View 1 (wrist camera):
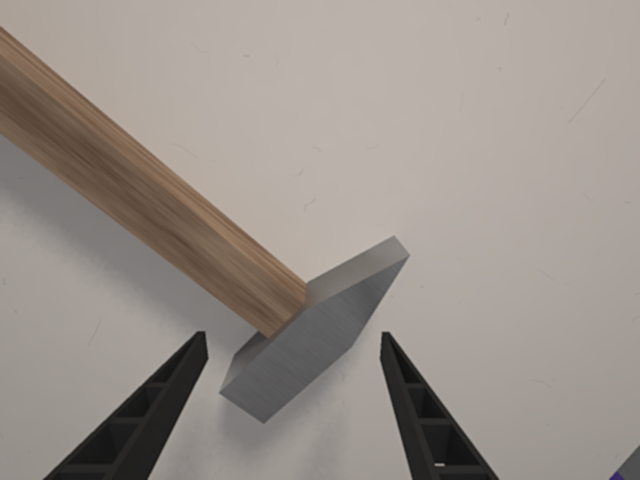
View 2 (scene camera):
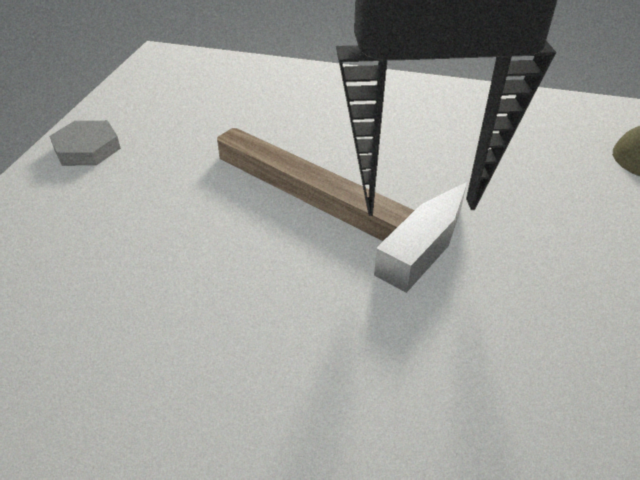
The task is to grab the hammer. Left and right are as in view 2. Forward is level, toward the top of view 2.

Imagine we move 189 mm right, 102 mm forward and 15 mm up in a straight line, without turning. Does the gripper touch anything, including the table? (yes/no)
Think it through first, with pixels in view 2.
Path of the gripper's tip: (420, 207) to (638, 114)
Height above the table: 34 mm to 49 mm
Nothing is in the way.
Answer: no
